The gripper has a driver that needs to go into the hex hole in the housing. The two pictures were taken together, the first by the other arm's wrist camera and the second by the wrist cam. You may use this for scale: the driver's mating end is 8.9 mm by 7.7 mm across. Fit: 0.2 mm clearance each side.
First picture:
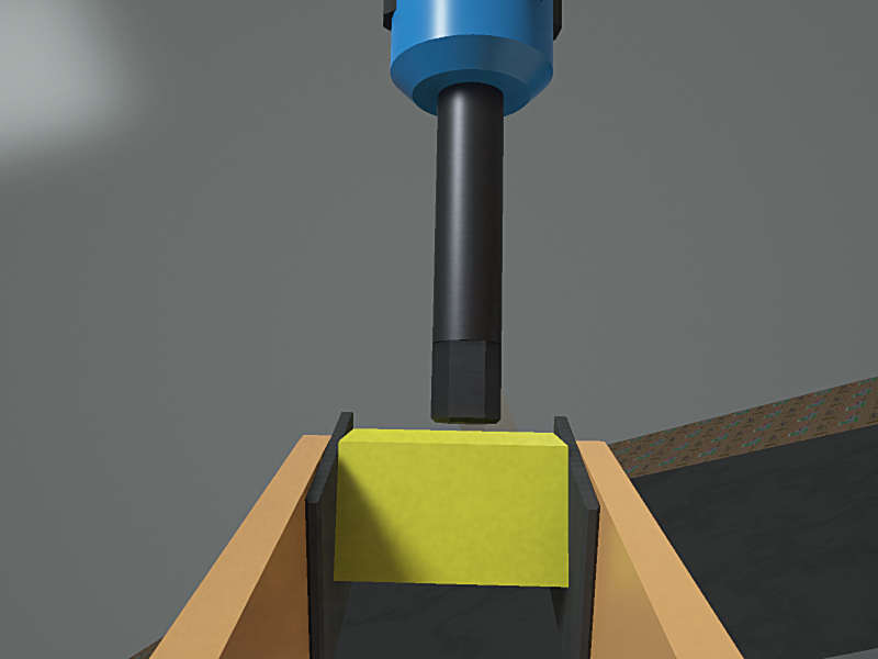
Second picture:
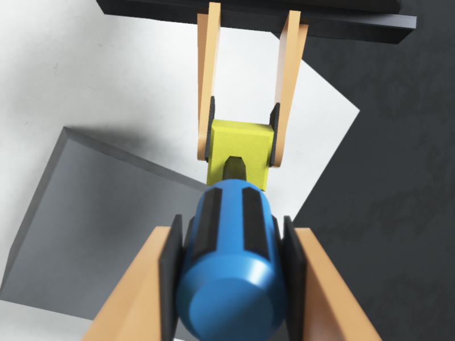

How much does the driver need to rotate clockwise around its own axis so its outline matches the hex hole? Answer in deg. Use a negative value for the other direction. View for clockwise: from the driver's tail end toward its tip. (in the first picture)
0
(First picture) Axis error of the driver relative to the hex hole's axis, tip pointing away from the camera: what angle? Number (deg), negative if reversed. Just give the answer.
0
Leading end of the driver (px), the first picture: (465, 423)
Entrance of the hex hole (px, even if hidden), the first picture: (466, 434)
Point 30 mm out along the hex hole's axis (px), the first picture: (469, 204)
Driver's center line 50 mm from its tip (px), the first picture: (471, 51)
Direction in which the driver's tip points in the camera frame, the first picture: [-0.02, 0.99, -0.15]
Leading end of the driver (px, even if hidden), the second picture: (234, 166)
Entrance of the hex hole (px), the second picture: (234, 165)
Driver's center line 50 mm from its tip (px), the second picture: (233, 219)
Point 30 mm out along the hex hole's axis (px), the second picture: (233, 192)
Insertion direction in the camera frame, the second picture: [0.03, -0.31, 0.95]
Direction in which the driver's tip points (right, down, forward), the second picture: [0.03, -0.31, 0.95]
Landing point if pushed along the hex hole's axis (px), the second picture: (234, 165)
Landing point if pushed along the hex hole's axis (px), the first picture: (465, 434)
